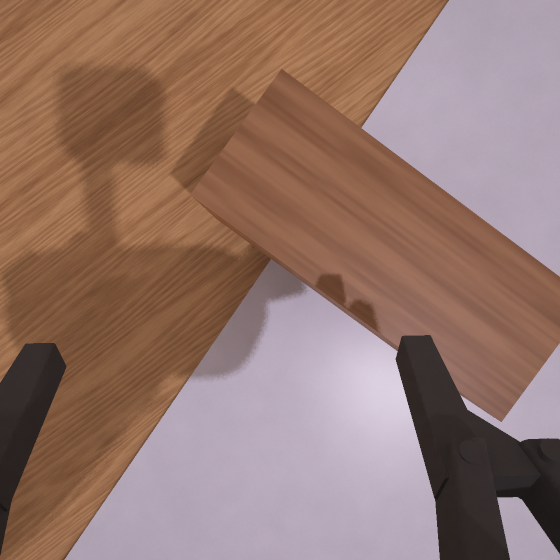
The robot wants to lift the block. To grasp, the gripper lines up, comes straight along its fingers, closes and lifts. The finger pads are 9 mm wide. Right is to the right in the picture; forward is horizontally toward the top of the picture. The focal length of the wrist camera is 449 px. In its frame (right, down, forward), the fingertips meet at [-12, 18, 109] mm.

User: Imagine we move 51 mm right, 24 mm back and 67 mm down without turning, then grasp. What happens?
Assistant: A finger hits the block on the way in.

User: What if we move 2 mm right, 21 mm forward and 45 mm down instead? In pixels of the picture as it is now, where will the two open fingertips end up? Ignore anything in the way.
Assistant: [127, 269] and [366, 265]

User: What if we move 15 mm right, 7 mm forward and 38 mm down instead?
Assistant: [160, 311] and [409, 307]
